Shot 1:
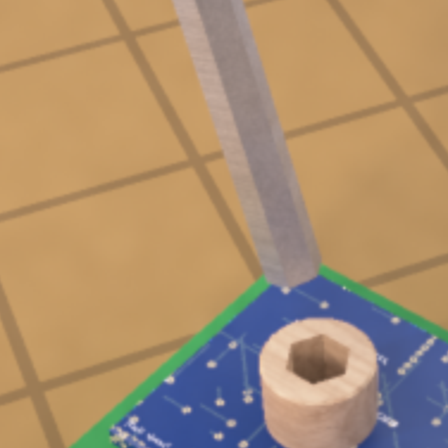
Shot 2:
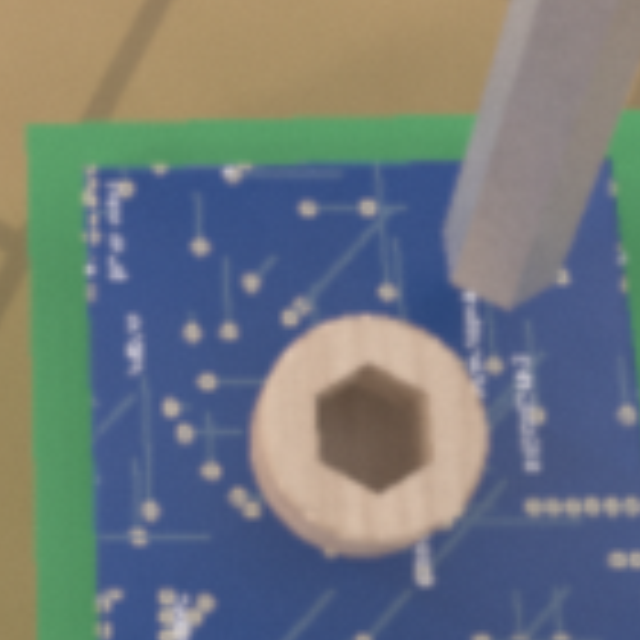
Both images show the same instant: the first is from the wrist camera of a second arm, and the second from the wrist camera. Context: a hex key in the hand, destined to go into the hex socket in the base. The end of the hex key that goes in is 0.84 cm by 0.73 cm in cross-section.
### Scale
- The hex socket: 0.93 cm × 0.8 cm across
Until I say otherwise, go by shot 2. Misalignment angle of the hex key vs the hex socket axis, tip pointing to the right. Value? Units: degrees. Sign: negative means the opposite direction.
-1

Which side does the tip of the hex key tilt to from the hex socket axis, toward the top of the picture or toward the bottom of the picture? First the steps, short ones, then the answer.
Tip at x=498, y=259
20 mm back along its center line: x=548, y=110
If it were straight, that would be at x=552, y=197
The difference has a component of 90.6 px toward the top of the picture
At about 15.49 px/mm, that's 90.6 / 15.49 = 5.8 mm
Its back end leans asin(5.8 / 20) = 17° that way, so its tip points toward the bottom of the picture
Final answer: Down

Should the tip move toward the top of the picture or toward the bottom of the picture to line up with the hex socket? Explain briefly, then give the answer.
Tip at x=498, y=259, hex socket at x=373, y=427
Gap along the axis ≈ 1.7 mm
Pushed straight in, it lands at x=494, y=264
Its miss has a component of 162.2 px toward the top of the picture
Scale that way ≈ 14.24 px/mm
Offset = 162.2 / 14.24 = 11.4 mm
Final answer: Down

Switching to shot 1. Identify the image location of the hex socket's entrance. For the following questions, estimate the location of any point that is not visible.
x=318, y=358

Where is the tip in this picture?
x=295, y=274

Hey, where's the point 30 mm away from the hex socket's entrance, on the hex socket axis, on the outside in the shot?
x=307, y=192

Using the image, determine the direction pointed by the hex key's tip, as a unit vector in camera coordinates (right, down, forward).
[0.23, 0.78, 0.58]

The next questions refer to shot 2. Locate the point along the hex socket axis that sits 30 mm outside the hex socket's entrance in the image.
x=435, y=362

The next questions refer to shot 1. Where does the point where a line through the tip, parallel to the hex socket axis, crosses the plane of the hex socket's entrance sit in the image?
x=296, y=282

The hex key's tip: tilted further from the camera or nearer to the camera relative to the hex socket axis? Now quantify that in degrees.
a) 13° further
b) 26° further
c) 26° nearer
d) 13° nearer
d

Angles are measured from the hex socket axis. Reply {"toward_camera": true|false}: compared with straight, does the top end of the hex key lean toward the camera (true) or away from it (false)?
{"toward_camera": false}
